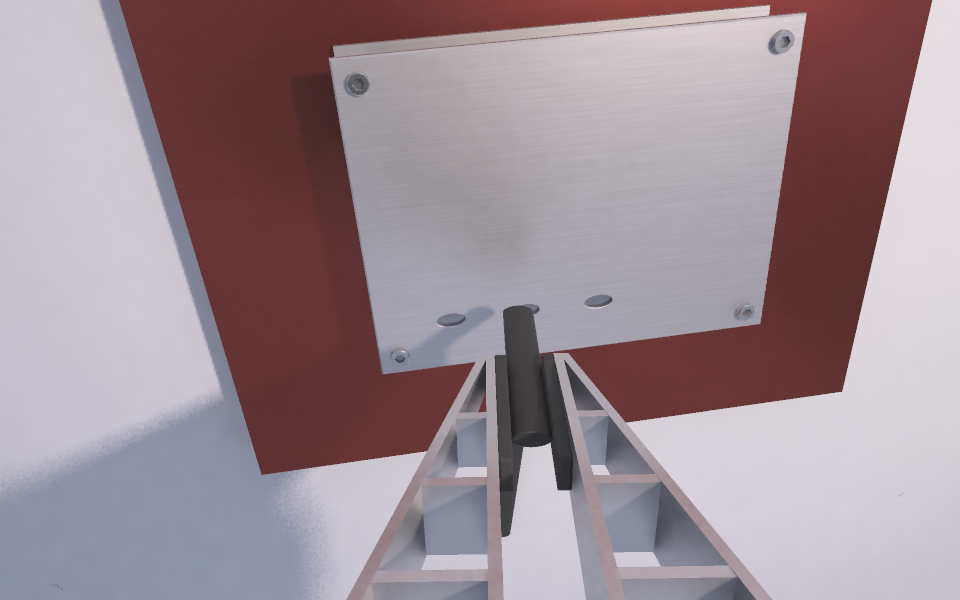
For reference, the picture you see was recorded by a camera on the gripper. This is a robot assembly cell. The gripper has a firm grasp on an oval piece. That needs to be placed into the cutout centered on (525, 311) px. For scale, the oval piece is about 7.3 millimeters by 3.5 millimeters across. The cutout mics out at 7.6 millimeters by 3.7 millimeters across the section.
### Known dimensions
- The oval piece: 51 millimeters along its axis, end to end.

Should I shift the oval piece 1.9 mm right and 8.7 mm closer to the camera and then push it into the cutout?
No. That move goes the wrong way. Tilt the oval piece's rear end 6° right and 6° farther from the camera, pivoting on its tip. Roll it 3° counterclockwise, as seen from its rear end. Move the oval piece 1.9 mm right and 8.7 mm farther from the camera. Then guide it straight in.

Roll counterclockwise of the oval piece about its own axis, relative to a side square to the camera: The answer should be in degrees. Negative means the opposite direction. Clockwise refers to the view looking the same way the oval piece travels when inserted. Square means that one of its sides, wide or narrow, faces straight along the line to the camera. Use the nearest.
-6
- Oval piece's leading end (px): (517, 311)
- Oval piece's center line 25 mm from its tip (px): (523, 363)
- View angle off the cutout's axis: 32°
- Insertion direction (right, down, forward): [-0.13, -0.47, 0.87]
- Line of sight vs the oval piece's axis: 26°
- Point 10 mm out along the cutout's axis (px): (533, 330)
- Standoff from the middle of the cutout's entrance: 13.1 mm
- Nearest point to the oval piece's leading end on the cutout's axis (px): (535, 336)
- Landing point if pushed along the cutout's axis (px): (508, 286)
